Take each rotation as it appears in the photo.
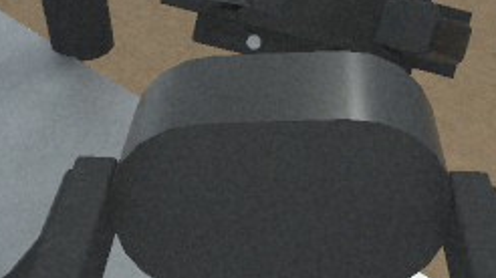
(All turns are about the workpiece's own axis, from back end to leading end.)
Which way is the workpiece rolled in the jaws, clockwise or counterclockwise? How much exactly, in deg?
5° counterclockwise
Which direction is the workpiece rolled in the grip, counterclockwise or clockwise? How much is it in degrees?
5° counterclockwise
